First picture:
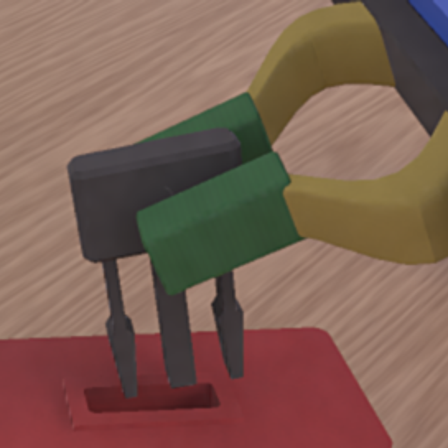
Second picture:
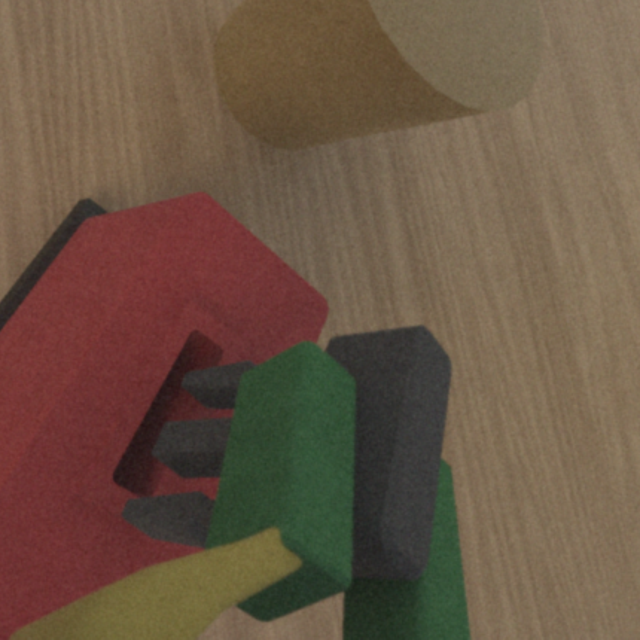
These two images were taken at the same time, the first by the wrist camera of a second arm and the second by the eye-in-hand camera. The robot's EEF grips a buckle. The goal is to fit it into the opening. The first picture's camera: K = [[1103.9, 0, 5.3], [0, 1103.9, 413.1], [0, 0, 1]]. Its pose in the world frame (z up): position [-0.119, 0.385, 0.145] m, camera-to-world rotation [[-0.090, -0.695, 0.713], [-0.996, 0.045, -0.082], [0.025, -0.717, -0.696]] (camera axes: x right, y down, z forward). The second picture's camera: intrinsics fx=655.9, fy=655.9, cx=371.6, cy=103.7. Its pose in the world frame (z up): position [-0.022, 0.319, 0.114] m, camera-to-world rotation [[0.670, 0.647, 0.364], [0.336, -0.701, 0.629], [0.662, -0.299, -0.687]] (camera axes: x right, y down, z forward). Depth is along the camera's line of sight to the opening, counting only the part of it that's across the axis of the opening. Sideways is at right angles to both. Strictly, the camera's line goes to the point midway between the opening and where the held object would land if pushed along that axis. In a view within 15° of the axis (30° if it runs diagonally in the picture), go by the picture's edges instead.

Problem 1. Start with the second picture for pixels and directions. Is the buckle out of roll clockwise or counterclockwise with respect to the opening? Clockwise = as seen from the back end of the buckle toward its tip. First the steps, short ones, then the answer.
Across its tip, its midline runs from (137, 528) to (200, 383)
Matched to the opening, that would run from (140, 530) to (197, 381)
So it's rolled about 3° clockwise
Answer: Clockwise
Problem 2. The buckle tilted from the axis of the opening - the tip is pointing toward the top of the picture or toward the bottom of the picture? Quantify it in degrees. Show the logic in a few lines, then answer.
Tip at (171, 450)
30 mm back along its center line: (332, 442)
If it were straight, that would be at (300, 478)
The difference has a component of 39.9 px toward the top of the picture
At about 8.78 px/mm, that's 39.9 / 8.78 = 4.5 mm
Its back end leans asin(4.5 / 30) = 9° that way, so its tip points toward the bottom of the picture
Answer: Down, 9 deg
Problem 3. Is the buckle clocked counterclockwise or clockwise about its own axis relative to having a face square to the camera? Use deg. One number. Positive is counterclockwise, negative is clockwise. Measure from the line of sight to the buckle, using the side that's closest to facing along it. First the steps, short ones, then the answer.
Across its tip, its midline runs from (137, 528) to (200, 383)
Square to the camera, that would run from (164, 534) to (178, 373)
So it's rolled about 28° clockwise
Answer: -28
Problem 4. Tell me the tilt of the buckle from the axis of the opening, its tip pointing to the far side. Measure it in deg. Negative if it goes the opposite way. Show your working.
If it were straight, the buckle would be seen about 33° from end-on
It's seen about 44° from end-on
Its back end leans 44 - 33 = 11° to the far side, so its tip points to the near side
Answer: -11
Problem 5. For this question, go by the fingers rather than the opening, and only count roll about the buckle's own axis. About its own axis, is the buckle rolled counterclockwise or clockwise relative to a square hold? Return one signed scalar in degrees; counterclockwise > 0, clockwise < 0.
1
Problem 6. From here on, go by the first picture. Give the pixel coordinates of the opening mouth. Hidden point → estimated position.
(151, 397)
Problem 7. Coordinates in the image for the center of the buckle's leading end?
(181, 378)
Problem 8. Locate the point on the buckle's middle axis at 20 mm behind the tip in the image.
(168, 281)
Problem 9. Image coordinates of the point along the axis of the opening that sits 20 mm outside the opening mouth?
(162, 306)
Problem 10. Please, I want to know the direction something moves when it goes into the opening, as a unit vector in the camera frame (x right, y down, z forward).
[-0.01, 0.79, 0.61]
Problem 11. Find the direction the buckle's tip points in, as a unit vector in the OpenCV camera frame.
[0.19, 0.84, 0.51]
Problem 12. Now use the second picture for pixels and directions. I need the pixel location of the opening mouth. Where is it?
(172, 409)
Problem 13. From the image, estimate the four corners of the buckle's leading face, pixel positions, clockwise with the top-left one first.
(186, 371), (213, 396), (154, 540), (119, 516)
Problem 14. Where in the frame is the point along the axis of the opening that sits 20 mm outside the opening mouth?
(248, 420)
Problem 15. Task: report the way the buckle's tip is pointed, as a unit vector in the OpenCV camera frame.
[-0.86, 0.27, 0.44]
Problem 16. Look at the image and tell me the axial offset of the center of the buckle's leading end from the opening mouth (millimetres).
3.3 mm
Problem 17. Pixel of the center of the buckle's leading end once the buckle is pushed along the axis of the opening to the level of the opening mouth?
(160, 447)
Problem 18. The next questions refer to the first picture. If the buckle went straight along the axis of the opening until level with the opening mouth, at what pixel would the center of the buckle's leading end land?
(179, 392)
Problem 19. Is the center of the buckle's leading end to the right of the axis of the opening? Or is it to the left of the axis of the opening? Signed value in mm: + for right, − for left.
4.9
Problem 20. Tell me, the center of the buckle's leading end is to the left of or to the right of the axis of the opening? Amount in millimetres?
Right, 4.9 mm
